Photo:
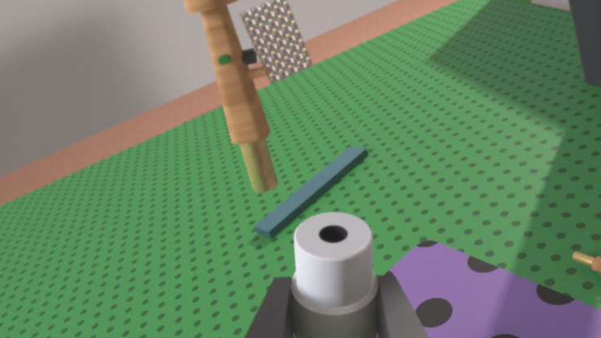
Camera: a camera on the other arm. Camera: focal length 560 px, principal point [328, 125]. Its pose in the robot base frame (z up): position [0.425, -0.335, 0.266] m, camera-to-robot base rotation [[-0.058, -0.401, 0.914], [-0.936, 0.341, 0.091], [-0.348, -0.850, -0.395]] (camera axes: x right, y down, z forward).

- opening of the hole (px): [333, 233]
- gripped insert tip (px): [266, 186]
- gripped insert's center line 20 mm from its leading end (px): [243, 108]
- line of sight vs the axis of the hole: 53.1°
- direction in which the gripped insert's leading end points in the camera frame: [0.22, 0.91, 0.36]
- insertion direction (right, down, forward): [0.02, 0.90, 0.44]
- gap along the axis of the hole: 11.2 mm
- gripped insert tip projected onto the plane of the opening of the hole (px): [269, 225]
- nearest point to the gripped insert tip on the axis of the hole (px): [332, 194]
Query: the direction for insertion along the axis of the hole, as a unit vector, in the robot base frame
[0.04, 0.32, -0.95]
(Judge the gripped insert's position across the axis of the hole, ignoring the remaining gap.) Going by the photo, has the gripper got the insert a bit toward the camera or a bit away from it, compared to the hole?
A bit away from the camera, 5.2 mm.
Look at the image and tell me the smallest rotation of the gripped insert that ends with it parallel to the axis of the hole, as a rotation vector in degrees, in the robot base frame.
[11, -5, -1]
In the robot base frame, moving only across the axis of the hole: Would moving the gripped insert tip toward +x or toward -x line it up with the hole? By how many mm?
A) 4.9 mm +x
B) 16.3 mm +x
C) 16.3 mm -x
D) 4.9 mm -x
D
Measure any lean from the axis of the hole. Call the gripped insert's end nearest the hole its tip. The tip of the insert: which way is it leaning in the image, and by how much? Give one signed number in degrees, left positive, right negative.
-10.8°
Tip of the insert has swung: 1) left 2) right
2
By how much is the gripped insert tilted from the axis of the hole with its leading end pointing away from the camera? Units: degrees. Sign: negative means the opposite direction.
-5.3
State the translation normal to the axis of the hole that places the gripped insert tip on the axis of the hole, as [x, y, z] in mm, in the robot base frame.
[-4.9, -14.5, -5.2]
